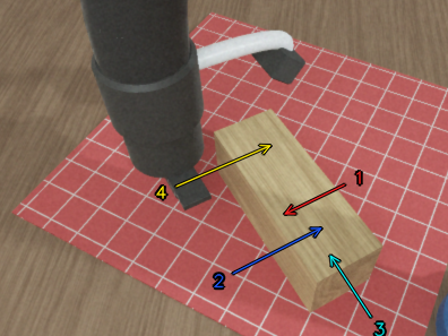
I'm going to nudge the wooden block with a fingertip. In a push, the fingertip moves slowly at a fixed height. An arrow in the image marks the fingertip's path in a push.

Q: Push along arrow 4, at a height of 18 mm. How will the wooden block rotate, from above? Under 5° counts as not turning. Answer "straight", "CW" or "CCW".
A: CW

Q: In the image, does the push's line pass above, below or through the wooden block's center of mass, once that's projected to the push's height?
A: Above it

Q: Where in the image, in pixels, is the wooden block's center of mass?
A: (289, 204)

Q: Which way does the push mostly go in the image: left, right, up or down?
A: right

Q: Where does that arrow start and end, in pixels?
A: From (176, 186) to (269, 145)
